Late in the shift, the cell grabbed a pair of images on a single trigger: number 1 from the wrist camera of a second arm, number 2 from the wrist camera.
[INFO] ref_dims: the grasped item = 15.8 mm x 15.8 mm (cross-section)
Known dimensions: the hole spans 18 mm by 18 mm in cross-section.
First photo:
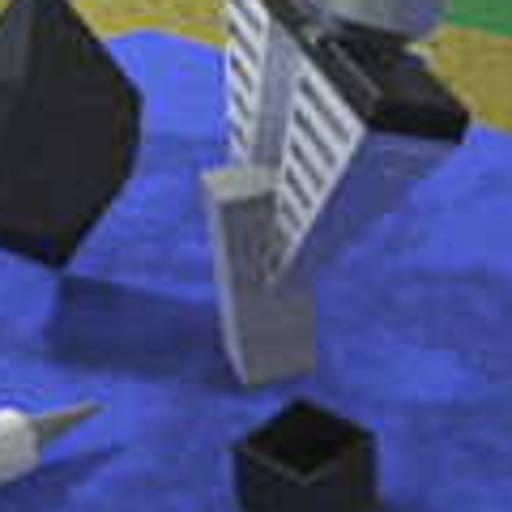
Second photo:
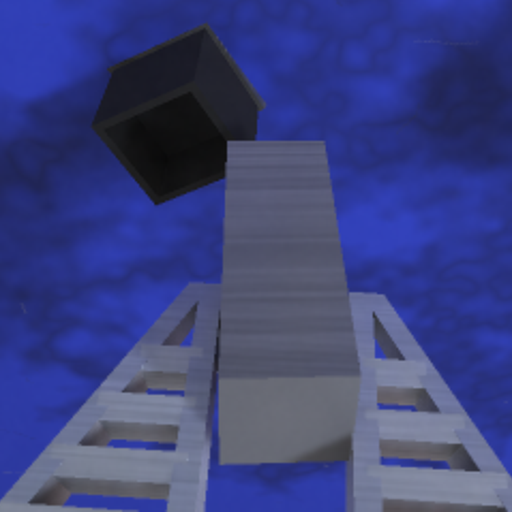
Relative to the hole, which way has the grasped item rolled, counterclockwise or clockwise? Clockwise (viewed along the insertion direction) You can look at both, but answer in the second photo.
Clockwise

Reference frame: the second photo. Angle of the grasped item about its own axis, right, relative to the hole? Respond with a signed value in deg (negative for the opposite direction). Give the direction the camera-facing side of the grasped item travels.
29.7

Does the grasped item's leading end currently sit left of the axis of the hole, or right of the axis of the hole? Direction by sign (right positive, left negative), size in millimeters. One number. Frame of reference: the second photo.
17.9

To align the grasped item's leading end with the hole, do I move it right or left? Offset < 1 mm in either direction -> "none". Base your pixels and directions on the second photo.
Left

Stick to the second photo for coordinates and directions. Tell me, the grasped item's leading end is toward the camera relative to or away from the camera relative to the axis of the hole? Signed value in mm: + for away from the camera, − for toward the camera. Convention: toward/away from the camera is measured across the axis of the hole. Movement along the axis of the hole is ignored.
-2.8

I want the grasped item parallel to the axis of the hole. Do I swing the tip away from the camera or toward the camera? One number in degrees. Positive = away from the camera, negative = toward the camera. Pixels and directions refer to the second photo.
-1.8

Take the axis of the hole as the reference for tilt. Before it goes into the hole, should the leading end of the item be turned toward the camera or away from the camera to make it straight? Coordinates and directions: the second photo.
toward
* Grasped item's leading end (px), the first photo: (271, 359)
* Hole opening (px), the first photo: (303, 438)
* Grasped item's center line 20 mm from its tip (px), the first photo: (261, 276)
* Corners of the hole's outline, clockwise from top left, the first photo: (241, 442), (300, 401), (365, 434), (306, 478)
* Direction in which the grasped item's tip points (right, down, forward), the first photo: [0.06, 0.84, 0.55]
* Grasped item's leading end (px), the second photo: (274, 178)
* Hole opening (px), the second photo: (173, 146)
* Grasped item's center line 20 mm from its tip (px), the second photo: (279, 273)
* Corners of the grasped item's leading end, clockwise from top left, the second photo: (227, 140), (324, 140), (319, 213), (227, 214)
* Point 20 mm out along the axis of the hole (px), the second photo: (154, 232)
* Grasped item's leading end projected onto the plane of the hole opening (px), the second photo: (275, 146)
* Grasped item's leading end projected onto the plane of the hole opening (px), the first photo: (273, 391)

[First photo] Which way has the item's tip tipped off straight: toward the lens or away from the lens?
Toward the lens, by 2.7°.

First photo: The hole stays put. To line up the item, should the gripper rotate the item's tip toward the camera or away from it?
Rotate the tip 2.7° away from the camera.
